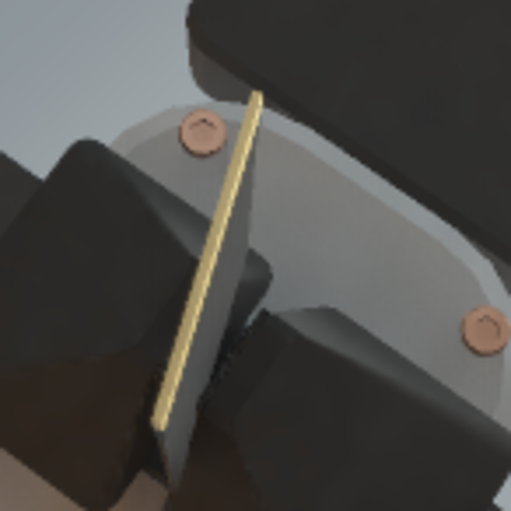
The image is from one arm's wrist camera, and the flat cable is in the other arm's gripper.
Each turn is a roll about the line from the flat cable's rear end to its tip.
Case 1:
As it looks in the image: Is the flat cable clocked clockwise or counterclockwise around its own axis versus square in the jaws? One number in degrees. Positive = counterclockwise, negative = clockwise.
19
